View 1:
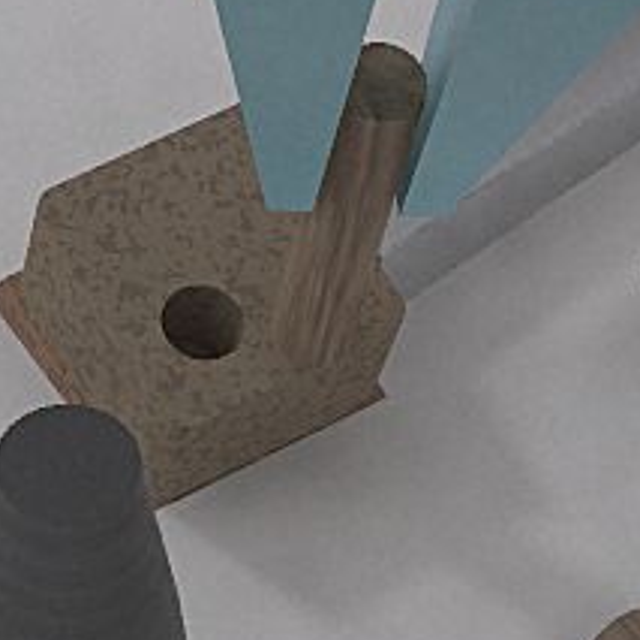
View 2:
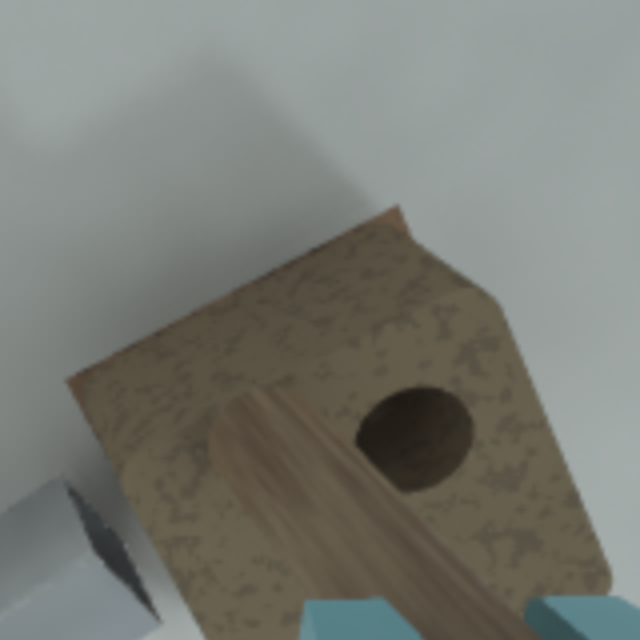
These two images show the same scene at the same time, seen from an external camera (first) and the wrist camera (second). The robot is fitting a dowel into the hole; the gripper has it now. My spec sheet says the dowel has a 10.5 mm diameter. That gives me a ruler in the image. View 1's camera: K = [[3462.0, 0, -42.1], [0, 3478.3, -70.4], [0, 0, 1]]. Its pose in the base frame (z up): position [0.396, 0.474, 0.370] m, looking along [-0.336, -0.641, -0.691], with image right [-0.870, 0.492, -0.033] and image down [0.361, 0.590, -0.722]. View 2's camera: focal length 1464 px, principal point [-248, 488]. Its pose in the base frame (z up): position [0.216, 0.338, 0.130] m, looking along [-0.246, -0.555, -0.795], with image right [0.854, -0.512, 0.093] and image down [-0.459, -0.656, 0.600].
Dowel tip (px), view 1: [312, 330]
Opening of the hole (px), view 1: [202, 322]
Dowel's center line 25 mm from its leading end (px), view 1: [338, 235]
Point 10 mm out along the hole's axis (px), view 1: [214, 285]
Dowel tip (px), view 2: [264, 438]
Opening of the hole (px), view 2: [413, 440]
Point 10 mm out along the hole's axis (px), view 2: [456, 485]
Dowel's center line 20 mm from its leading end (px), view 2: [345, 535]
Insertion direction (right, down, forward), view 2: [0.04, -0.42, 0.91]
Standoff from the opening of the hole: 0.0010 m
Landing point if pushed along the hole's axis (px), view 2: [261, 434]
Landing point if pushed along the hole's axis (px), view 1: [310, 333]

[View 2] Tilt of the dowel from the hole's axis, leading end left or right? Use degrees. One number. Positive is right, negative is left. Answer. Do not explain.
-3

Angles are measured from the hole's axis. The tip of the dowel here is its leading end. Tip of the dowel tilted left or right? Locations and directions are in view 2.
Left

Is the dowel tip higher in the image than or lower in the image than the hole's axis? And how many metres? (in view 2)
0.0005 m higher

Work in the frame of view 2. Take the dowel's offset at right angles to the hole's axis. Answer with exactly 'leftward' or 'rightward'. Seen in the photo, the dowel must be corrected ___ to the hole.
rightward
